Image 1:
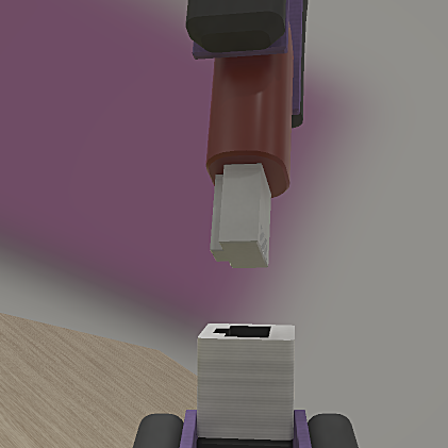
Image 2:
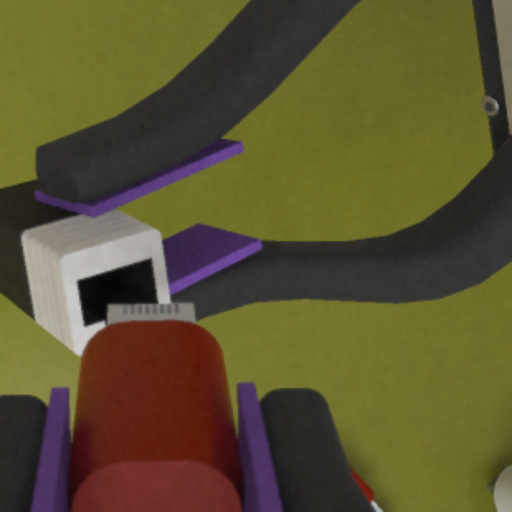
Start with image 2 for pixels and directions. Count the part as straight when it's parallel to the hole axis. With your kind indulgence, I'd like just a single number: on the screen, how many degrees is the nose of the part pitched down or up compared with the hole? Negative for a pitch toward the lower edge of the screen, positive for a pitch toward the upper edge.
+4°
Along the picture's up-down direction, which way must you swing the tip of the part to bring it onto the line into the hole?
Downward
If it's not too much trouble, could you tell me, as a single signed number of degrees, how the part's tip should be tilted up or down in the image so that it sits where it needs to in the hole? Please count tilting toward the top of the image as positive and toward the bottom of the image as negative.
-4°
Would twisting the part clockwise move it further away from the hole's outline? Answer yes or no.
Yes
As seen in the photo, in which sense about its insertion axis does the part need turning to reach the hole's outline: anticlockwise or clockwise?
anticlockwise
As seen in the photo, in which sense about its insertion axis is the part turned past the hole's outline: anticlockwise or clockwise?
clockwise
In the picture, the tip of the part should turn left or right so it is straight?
left
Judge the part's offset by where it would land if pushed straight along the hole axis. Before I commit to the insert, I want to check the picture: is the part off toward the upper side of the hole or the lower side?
It's off toward the lower side in the picture.
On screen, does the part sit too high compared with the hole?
No
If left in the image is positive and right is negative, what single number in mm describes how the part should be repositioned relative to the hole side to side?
-0.9 mm
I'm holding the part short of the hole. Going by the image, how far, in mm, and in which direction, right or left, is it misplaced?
0.9 mm, left
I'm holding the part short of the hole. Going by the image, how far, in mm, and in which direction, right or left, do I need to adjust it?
0.9 mm, right
